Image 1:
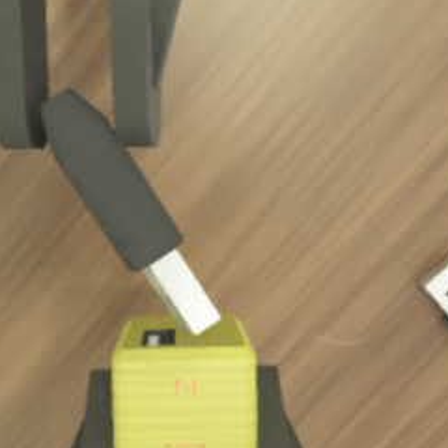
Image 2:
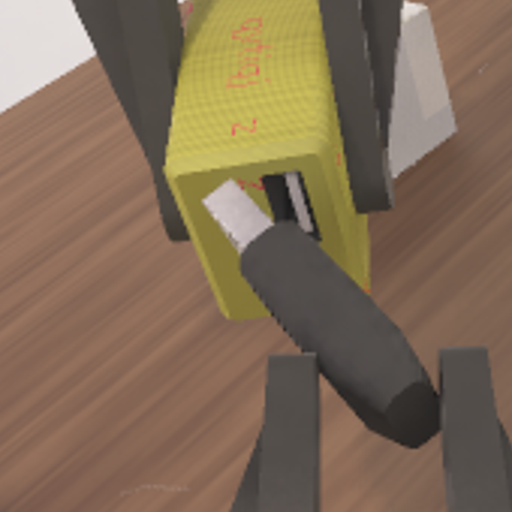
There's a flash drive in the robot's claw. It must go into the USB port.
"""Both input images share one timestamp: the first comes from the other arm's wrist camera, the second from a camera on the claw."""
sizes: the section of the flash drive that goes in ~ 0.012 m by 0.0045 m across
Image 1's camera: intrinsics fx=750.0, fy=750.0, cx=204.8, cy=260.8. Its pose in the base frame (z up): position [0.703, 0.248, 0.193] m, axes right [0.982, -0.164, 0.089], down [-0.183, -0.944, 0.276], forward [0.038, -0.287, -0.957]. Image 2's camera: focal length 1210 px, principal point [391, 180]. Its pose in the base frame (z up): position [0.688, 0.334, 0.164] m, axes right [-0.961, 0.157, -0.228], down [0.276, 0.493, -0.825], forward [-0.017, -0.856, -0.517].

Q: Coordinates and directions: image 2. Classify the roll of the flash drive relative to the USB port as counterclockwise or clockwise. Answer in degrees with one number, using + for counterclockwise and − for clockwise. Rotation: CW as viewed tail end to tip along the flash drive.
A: 11
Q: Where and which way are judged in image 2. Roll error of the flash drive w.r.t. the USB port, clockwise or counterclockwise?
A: counterclockwise
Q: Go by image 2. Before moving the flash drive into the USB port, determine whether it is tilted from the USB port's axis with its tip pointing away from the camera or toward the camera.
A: away
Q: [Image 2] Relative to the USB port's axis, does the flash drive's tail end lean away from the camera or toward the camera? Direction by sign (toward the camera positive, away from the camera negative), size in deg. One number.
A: 10
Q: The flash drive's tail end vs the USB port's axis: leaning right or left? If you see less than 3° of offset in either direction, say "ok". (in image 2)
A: right
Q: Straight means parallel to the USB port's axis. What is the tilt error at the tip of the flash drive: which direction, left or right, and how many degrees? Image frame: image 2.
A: Left, 30°
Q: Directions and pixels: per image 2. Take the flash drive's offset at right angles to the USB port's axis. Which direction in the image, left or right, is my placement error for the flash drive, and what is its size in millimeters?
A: Left, 7 mm
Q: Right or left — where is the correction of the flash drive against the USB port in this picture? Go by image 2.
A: Right
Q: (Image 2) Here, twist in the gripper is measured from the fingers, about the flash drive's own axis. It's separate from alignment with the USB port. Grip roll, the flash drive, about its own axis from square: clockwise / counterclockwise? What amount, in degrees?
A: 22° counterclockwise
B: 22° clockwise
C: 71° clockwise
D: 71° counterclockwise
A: A
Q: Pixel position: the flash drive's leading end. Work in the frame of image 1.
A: [200, 323]
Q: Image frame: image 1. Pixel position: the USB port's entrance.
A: [158, 336]
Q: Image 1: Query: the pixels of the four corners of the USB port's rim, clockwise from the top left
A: [144, 329], [175, 328], [175, 345], [140, 346]
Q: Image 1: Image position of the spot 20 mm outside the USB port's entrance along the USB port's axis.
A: [155, 204]
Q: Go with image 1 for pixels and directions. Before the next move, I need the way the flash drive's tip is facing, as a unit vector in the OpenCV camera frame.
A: [0.54, 0.83, 0.10]
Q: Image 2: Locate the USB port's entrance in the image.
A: [292, 209]
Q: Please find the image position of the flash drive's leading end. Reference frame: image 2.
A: [237, 218]
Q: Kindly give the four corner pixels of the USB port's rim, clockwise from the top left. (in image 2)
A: [259, 176], [300, 169], [322, 242], [283, 247]
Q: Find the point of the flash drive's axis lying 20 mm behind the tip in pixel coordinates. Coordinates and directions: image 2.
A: [321, 311]
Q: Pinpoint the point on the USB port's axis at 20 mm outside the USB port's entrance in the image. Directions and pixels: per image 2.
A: [288, 334]
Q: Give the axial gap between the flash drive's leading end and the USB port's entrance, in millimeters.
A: 2
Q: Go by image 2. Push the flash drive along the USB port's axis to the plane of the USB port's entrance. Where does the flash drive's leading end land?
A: [238, 206]
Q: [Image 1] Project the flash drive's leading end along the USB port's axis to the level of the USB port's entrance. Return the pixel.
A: [200, 338]
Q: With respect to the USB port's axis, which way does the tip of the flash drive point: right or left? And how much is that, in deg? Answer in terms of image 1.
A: 32° right
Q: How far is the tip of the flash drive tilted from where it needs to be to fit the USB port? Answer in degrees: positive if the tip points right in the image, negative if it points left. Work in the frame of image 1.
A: +32°
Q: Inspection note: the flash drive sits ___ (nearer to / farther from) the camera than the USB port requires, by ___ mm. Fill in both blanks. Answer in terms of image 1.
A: Nearer to, 2 mm
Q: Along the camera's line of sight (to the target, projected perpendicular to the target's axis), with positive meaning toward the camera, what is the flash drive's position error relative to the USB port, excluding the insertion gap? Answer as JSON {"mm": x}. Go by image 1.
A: {"mm": 2}
